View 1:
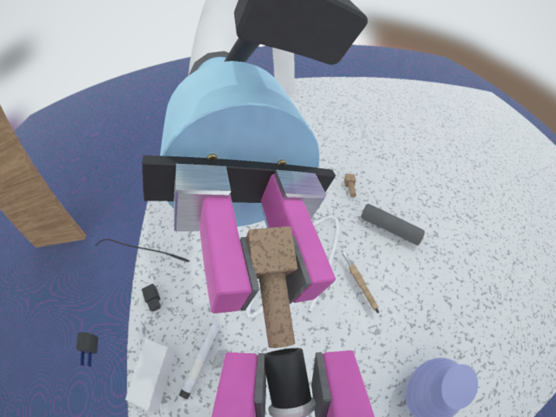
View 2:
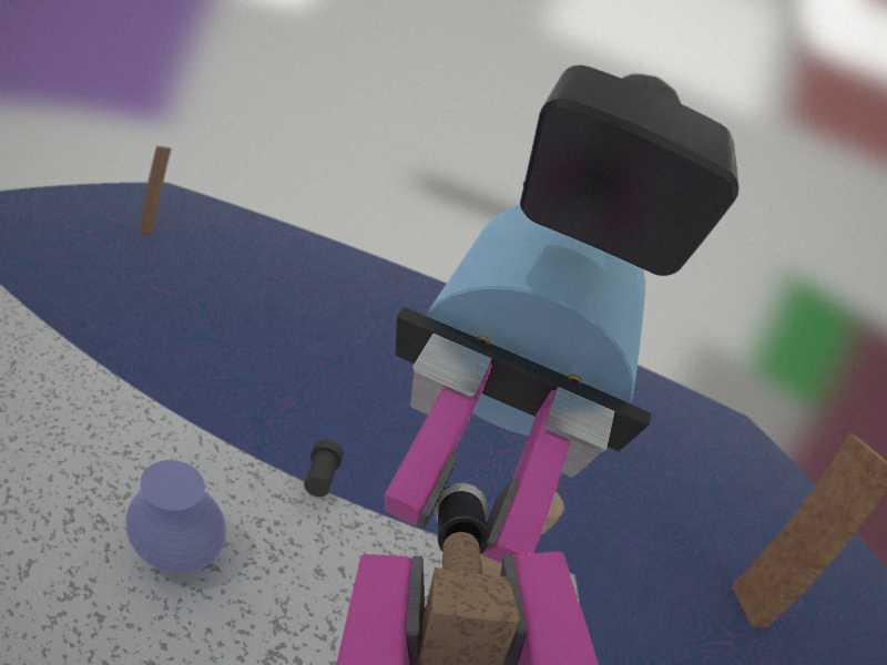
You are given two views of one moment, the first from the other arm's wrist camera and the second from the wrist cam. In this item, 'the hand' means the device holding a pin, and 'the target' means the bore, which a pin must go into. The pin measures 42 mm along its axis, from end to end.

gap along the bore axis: 2.2 mm
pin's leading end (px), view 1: (281, 345)
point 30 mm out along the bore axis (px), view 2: (470, 604)
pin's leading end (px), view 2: (460, 547)
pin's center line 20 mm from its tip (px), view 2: (463, 586)

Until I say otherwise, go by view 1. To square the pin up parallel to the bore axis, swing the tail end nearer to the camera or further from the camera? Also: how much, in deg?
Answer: 1.6° further
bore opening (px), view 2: (463, 539)

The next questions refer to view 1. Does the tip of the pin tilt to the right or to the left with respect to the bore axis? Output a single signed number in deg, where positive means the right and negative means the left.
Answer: -1.4
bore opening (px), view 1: (282, 351)
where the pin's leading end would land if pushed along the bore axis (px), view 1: (282, 351)

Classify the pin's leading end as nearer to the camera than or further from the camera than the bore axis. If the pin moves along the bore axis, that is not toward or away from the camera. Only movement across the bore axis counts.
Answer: further

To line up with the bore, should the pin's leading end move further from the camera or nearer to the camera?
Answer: nearer
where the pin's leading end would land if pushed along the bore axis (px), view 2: (460, 544)
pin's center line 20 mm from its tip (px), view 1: (274, 291)

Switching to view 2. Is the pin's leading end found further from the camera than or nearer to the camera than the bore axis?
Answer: further

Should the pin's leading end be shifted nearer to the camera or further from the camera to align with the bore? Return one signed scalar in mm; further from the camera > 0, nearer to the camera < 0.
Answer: -1.3
